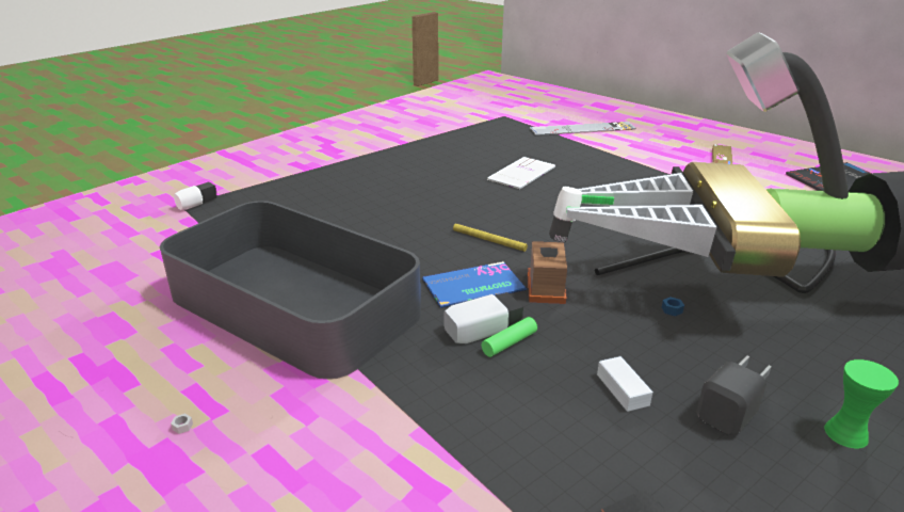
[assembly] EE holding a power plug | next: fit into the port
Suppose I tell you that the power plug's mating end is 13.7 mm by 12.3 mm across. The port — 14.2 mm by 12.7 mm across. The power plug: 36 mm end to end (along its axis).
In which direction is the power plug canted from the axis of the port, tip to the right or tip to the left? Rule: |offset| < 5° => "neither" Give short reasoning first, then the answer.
Tip at (558, 238)
30 mm back along its center line: (569, 199)
If it were straight, that would be at (561, 200)
The difference has a component of 7.7 px to the right
At about 1.45 px/mm, that's 7.7 / 1.45 = 5.3 mm
Its rear end leans asin(5.3 / 30) = 10° that way, so its tip points to the left
Answer: left

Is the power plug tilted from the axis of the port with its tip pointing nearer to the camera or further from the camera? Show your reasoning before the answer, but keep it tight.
If it were straight, the power plug would be seen about 62° from end-on
It's seen about 74° from end-on
Its rear end leans 74 - 62 = 12° further from the camera, so its tip points nearer to the camera
Answer: nearer
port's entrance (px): (549, 252)
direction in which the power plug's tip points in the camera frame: [-0.21, 0.91, 0.35]
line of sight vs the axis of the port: 61°
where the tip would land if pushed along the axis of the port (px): (556, 252)
